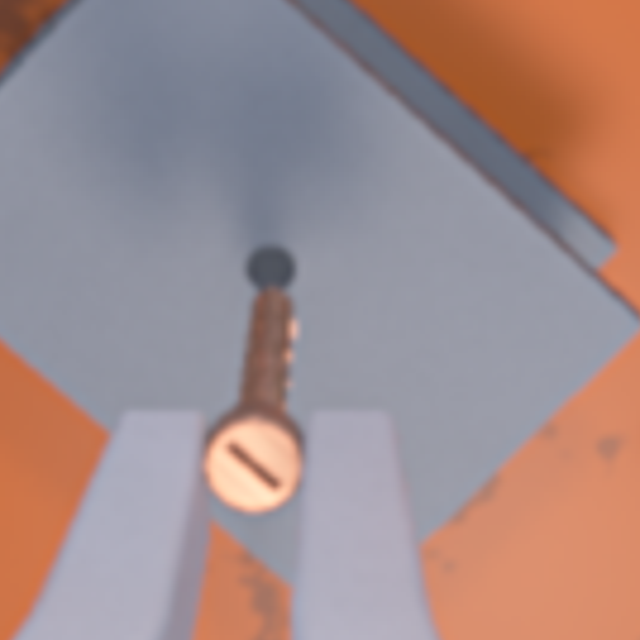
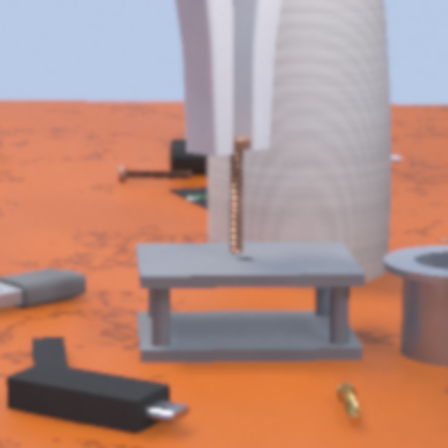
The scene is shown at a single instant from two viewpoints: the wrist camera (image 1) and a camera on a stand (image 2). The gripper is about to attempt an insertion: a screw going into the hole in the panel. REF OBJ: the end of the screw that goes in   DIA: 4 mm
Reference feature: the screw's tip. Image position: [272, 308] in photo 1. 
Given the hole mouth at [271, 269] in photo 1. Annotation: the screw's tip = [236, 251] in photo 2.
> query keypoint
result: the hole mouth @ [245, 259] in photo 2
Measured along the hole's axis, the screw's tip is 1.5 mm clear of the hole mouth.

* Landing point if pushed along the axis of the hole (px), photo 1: [273, 302]
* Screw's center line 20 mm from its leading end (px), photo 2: [236, 177]
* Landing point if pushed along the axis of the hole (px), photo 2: [235, 257]
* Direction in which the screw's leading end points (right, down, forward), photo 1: [-0.01, -0.19, 0.98]
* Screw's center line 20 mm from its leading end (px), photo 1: [261, 404]
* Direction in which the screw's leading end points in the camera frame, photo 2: [0.01, 0.97, 0.23]
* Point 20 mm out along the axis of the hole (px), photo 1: [258, 359]

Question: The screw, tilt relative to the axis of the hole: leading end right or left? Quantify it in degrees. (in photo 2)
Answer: 0°

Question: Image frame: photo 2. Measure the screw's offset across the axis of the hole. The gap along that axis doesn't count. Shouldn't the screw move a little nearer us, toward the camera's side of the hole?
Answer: Yes

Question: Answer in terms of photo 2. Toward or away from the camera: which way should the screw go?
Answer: Toward the camera
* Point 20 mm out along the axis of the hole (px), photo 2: [245, 184]
